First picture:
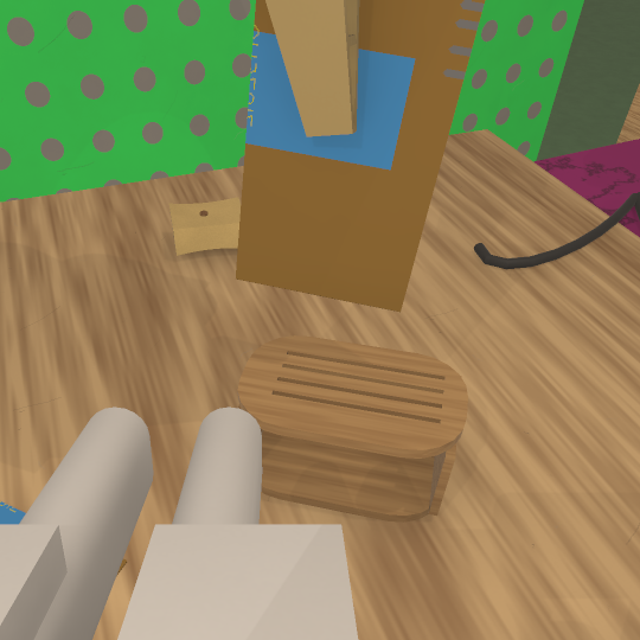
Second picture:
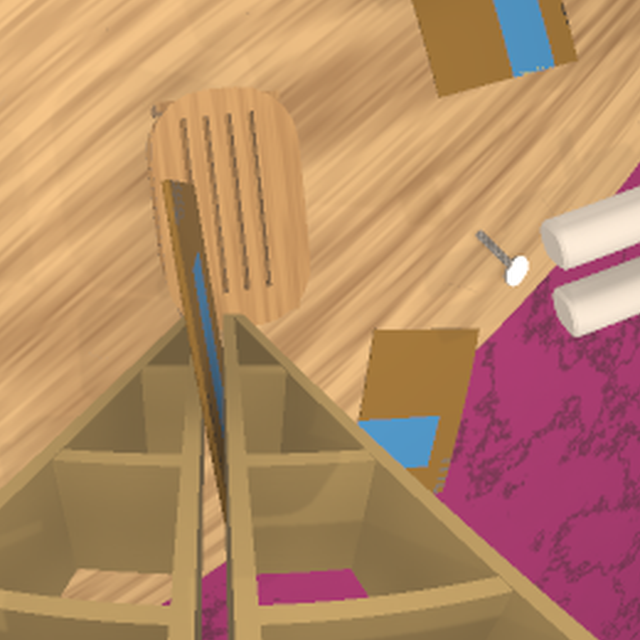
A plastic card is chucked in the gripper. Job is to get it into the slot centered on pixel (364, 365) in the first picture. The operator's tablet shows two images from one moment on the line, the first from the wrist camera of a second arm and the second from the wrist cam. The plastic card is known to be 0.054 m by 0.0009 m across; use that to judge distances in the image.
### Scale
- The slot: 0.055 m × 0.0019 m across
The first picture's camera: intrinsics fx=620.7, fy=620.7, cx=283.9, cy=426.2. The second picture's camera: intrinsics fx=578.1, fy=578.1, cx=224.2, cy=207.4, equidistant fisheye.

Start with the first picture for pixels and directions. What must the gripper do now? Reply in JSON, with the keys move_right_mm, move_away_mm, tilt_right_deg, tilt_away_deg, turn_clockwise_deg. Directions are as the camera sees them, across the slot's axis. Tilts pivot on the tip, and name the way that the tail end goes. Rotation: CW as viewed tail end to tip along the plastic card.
{"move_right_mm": 17.6, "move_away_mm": -2.8, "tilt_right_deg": -6, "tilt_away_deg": -7, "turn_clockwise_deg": 2}

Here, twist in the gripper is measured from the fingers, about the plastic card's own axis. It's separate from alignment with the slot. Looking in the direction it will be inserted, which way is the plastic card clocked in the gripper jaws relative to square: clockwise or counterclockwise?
Counterclockwise
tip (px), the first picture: (317, 295)
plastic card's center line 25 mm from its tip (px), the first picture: (330, 219)
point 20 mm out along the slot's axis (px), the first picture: (370, 318)
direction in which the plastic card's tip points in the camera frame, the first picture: [-0.12, 0.76, 0.64]
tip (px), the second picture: (209, 285)
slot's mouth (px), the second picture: (193, 209)
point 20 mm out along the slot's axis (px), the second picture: (201, 216)
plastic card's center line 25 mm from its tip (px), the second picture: (209, 304)
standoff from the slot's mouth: 25.4 mm
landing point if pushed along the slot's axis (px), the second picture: (198, 266)
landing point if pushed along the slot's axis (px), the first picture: (314, 355)

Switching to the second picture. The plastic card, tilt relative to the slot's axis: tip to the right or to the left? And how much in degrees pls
9 degrees right

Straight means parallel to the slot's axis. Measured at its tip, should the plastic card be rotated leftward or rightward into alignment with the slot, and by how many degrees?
Leftward, 9°
